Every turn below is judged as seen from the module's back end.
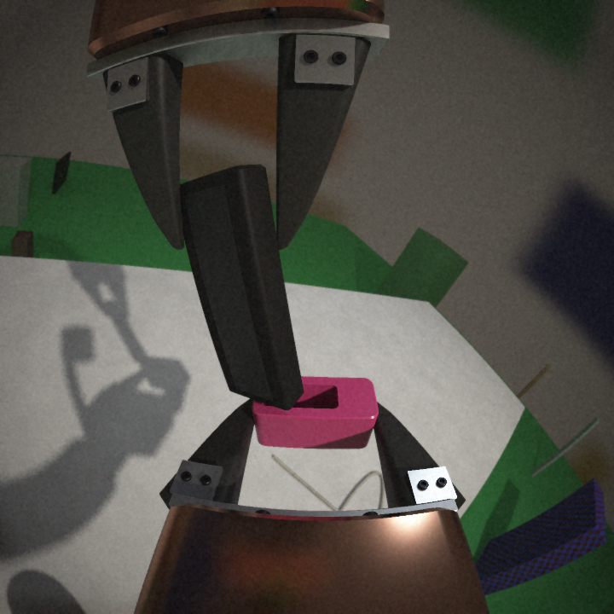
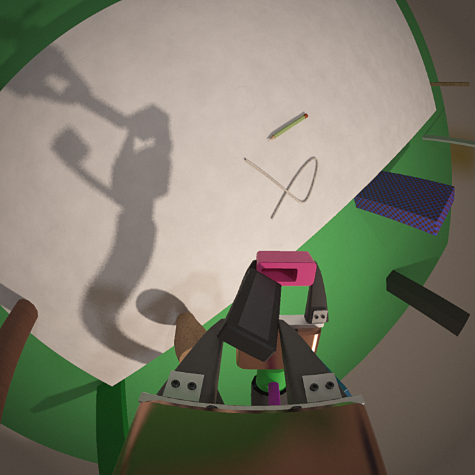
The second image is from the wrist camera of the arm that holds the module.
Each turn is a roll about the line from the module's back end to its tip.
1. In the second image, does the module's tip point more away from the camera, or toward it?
Away

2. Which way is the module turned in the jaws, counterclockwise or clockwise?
Clockwise

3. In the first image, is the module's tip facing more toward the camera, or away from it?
Away
